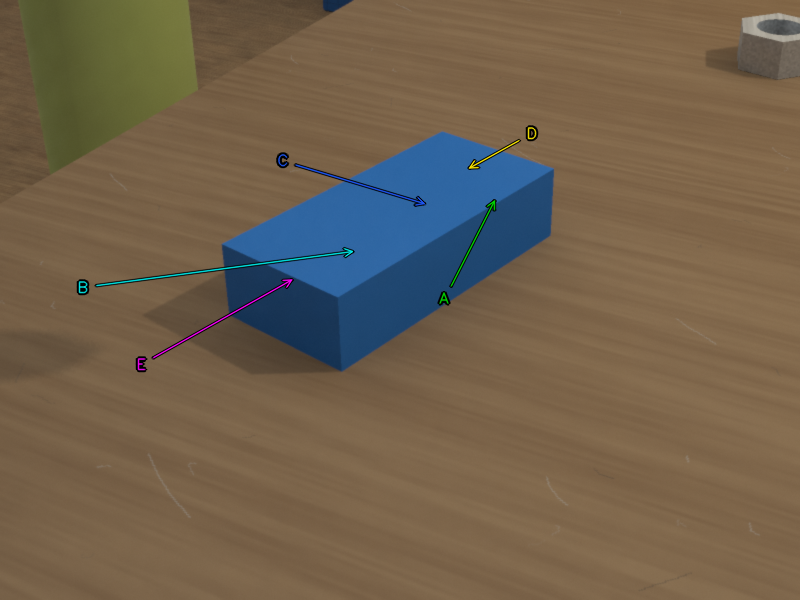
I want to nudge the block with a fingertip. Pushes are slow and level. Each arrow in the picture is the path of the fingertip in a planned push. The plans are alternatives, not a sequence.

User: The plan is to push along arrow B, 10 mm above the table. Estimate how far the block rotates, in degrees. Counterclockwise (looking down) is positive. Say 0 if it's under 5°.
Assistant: 18

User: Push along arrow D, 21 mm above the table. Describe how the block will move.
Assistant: It slides along with almost no turn.
